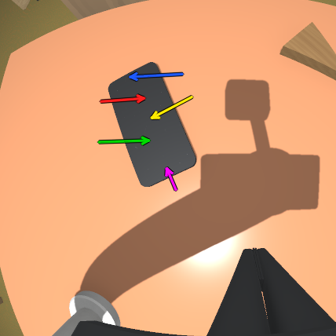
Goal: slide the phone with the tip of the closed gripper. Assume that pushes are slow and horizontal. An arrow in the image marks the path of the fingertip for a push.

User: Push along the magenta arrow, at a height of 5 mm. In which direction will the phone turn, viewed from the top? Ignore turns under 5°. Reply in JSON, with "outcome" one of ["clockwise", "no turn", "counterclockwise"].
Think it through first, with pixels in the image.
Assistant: The push goes from [175, 189] to [166, 168].
In the image, it goes mostly up.
The center of mass is at [147, 120].
The push's line passes through the center of mass.
Pushing up, through the center of mass, slides it with almost no turn.
Answer: {"outcome": "no turn"}
